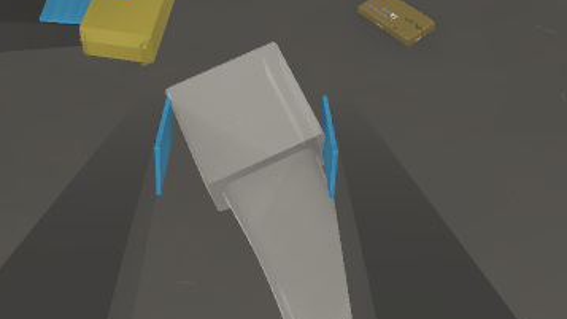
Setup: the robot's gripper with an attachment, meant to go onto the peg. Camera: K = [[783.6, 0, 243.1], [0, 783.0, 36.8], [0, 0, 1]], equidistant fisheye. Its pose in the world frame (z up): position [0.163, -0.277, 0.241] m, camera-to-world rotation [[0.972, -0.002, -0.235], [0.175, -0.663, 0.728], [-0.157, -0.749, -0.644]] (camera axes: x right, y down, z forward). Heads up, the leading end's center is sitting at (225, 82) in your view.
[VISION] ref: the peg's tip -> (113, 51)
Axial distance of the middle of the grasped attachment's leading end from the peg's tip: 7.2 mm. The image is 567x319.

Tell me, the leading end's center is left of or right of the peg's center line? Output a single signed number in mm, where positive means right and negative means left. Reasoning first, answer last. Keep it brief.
Leading end at (225, 82), peg at (113, 51)
Gap along the axis ≈ 7.2 mm
Pushed straight on, it lands at (232, 55)
Its miss has a component of 114.4 px right
Scale that way ≈ 4.97 px/mm
Offset = 114.4 / 4.97 = 23.0 mm
Answer: 23.0
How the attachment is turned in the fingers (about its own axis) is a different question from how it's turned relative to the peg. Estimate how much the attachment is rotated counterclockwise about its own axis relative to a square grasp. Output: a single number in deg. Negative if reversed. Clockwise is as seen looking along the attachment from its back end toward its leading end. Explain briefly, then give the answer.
Across its leading end, its midline runs from (172, 106) to (279, 59)
Square in the fingers, that would run from (170, 102) to (279, 63)
So it's rolled about 9° counterclockwise
Answer: 9
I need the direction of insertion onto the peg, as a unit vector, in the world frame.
[0.00, 1.00, 0.06]
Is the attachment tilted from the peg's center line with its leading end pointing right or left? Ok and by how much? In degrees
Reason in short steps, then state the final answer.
Leading end at (225, 82)
30 mm back along its center line: (291, 218)
If it were straight, that would be at (193, 215)
The difference has a component of 97.2 px right
At about 5.79 px/mm, that's 97.2 / 5.79 = 16.8 mm
Its back end leans asin(16.8 / 30) = 34° that way, so its leading end points left
Answer: left, 34°
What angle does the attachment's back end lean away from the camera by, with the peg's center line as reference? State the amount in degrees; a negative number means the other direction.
1
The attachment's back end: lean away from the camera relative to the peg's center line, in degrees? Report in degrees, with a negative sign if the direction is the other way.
1
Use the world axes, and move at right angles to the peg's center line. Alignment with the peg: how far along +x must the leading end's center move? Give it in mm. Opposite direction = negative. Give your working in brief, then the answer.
Move right ≈ -23.0 mm, along [0.90, 0.02, -0.43]
Move farther from the camera ≈ 9.8 mm, along [-0.43, 0.05, -0.90]
x: -23.0 × 0.9 + 9.8 × -0.43 = -24.9 mm
Answer: -24.9
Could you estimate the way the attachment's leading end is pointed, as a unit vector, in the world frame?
[-0.50, 0.81, 0.30]
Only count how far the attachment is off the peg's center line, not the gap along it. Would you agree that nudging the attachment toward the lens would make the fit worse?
Yes
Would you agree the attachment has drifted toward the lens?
Yes
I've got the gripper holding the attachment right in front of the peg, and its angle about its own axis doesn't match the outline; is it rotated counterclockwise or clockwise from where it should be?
It's rotated 10° counterclockwise from where it should be.
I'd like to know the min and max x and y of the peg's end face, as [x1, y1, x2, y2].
[79, 36, 148, 66]
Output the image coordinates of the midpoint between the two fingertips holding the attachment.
(246, 115)
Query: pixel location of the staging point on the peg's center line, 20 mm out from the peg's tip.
(85, 127)
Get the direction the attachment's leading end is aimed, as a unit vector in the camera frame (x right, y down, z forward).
[-0.39, -0.76, 0.51]
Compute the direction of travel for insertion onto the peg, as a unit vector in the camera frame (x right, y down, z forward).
[0.17, -0.70, 0.69]
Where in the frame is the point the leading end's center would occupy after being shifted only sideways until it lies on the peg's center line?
(104, 77)
